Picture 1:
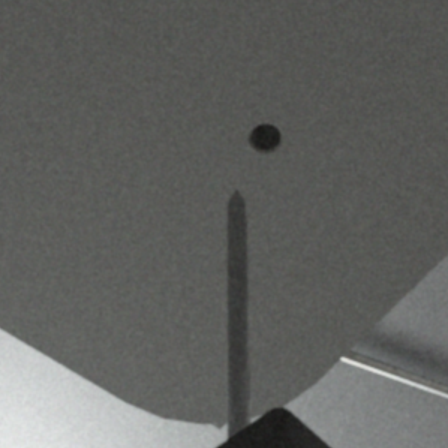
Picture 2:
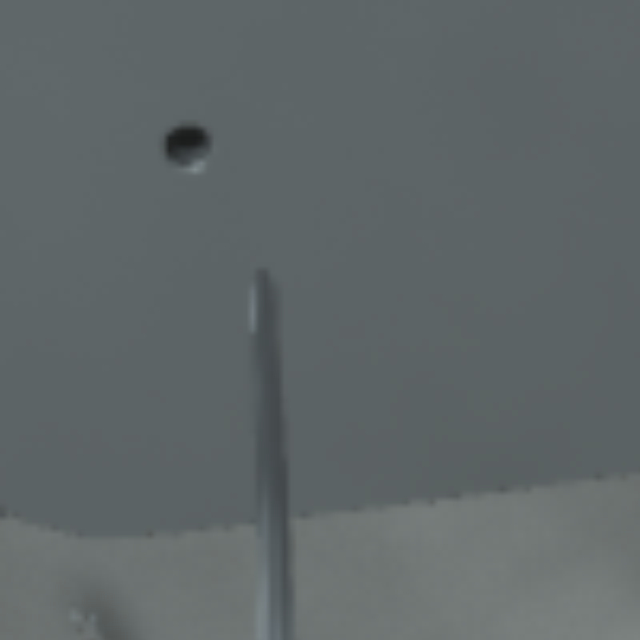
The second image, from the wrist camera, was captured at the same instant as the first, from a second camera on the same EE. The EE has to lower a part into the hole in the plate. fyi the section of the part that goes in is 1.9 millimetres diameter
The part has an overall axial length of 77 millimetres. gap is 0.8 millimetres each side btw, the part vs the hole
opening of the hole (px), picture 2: x=188, y=148
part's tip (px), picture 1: x=236, y=190
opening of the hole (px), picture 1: x=265, y=138

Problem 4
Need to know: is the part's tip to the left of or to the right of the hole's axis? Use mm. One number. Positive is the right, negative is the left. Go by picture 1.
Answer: -3.3

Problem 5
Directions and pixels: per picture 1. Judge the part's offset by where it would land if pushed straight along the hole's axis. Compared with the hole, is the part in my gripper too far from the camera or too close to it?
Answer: It's too close to the camera.

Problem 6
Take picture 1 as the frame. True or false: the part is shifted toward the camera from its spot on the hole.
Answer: True
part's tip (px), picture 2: x=262, y=268
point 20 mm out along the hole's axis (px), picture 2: x=185, y=271
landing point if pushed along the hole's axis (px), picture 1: x=235, y=104
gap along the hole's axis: 18.8 mm
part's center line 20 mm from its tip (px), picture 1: x=237, y=305
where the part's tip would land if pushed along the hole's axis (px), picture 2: x=257, y=153
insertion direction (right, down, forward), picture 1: [0.00, -0.51, 0.86]
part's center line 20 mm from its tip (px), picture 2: x=269, y=424
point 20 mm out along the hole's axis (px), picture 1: x=270, y=232
